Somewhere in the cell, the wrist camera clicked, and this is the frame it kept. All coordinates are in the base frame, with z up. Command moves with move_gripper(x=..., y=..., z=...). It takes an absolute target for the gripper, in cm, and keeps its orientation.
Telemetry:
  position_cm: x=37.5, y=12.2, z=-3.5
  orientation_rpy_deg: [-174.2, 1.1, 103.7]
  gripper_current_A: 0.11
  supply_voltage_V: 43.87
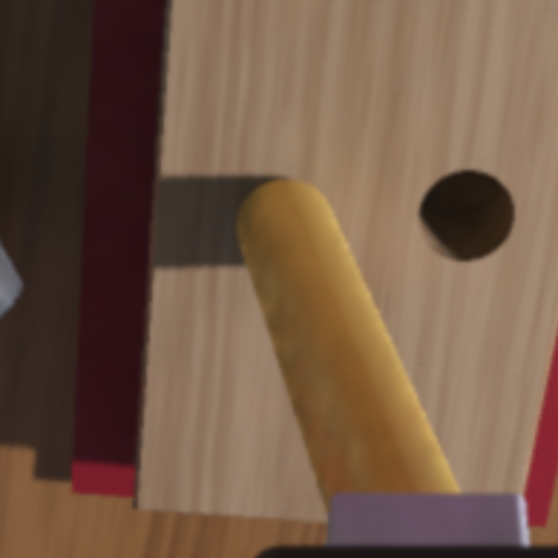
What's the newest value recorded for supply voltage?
43.87 V
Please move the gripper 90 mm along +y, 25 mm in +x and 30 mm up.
move_gripper(x=40.0, y=21.2, z=-0.5)
